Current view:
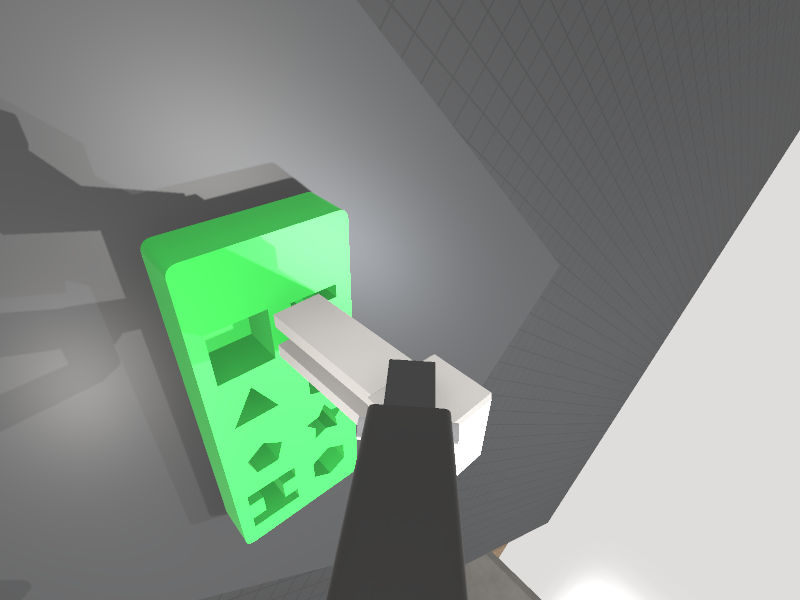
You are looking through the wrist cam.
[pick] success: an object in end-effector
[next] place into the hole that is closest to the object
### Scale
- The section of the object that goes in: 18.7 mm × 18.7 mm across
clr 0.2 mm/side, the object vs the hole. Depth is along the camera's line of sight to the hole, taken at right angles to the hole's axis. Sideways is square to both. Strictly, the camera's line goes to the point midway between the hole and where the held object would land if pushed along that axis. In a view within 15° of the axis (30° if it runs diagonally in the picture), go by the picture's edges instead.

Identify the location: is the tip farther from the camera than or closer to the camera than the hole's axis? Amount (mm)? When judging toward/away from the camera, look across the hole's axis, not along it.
Closer, 4.6 mm
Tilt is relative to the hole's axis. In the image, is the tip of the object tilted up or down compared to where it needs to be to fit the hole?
down
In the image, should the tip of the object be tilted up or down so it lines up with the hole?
up
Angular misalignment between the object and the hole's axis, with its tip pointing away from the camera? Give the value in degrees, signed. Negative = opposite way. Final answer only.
-1
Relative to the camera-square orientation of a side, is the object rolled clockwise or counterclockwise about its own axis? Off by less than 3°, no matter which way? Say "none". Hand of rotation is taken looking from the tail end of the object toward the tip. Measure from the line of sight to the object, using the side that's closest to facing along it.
Clockwise
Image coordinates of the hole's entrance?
(315, 314)
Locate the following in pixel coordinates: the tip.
(299, 324)
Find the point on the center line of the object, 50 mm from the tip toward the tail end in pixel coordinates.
(394, 401)
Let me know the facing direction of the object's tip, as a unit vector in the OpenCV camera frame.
[-0.70, -0.44, 0.56]
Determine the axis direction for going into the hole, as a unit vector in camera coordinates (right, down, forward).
[-0.67, -0.46, 0.58]
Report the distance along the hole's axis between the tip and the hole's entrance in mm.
1.7 mm
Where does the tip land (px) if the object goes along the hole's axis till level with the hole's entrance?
(296, 322)
